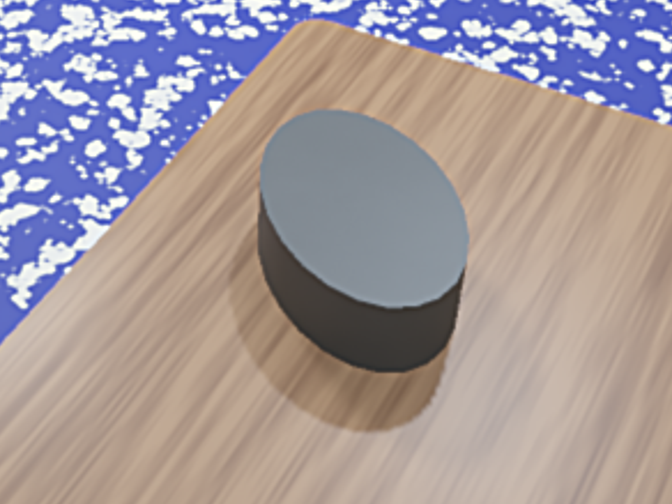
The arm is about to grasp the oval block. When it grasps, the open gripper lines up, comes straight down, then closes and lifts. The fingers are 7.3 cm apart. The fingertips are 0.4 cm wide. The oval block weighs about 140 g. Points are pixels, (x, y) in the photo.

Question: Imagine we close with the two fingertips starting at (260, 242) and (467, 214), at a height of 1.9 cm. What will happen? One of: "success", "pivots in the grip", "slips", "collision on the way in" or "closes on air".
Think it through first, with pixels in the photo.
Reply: Way in: clear.
The fingers overlap it by 1.2 cm from their tips.
Width at the pads: 6.5 cm
Once gripped, the pads press on it head-on.
Weight: about 140 g
Center of mass: (358, 233), 0.1 cm horizontally from the middle of where it's gripped
The pads can hold that.
Answer: success
